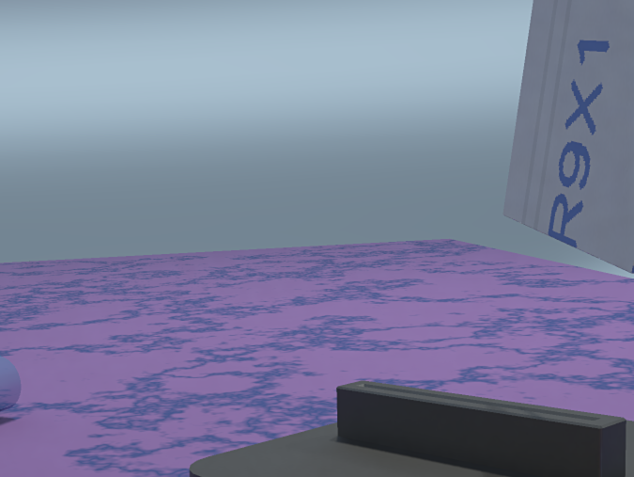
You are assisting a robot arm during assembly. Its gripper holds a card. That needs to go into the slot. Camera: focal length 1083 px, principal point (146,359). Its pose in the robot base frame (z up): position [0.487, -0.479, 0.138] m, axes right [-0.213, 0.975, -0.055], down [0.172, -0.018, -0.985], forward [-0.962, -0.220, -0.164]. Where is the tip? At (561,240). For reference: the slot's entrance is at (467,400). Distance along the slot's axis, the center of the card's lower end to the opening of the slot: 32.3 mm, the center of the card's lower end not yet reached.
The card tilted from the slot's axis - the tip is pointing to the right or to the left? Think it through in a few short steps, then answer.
Tip at (561,240)
30 mm back along its center line: (588,69)
If it were straight, that would be at (562,70)
The difference has a component of 25.1 px to the right
At about 6.16 px/mm, that's 25.1 / 6.16 = 4.1 mm
Its back end leans asin(4.1 / 30) = 8° that way, so its tip points to the left
Answer: Left
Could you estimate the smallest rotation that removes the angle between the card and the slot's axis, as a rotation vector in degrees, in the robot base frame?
[7, -6, 0]
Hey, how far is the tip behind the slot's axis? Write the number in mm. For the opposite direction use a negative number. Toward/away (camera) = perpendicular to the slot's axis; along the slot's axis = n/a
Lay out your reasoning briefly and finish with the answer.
Tip at (561,240), slot at (467,400)
Gap along the axis ≈ 32.3 mm
Pushed straight in, it lands at (559,415)
Its miss has a component of 13.5 px toward the viewer
Scale that way ≈ 1.11 px/mm
Offset = 13.5 / 1.11 = 12.2 mm
Answer: -12.2
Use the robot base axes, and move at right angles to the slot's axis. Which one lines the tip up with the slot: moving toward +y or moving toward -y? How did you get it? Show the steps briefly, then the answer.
Move to the right ≈ -17.0 mm, along [0.10, 0.99, 0.00]
Move away from the viewer ≈ 12.2 mm, along [-0.99, 0.10, 0.00]
y: -17.0 × 0.99 + 12.2 × 0.1 = -15.6 mm
Answer: -y
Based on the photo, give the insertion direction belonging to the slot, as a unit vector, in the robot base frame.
[0.00, 0.00, -1.00]
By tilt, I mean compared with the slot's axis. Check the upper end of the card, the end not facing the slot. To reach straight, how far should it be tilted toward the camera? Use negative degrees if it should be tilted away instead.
-6°
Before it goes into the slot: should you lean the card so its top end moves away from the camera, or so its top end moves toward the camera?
away
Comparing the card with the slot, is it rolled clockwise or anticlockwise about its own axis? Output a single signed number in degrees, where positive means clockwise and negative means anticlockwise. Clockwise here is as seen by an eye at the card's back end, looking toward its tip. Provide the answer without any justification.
35
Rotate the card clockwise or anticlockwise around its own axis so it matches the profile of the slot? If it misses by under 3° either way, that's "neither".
Anticlockwise
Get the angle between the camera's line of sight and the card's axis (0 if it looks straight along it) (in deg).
81°
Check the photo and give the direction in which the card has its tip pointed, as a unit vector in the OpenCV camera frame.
[-0.04, 0.95, 0.29]
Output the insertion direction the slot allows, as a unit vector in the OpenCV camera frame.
[0.05, 0.98, 0.16]
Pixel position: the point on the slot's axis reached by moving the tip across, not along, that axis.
(466,239)
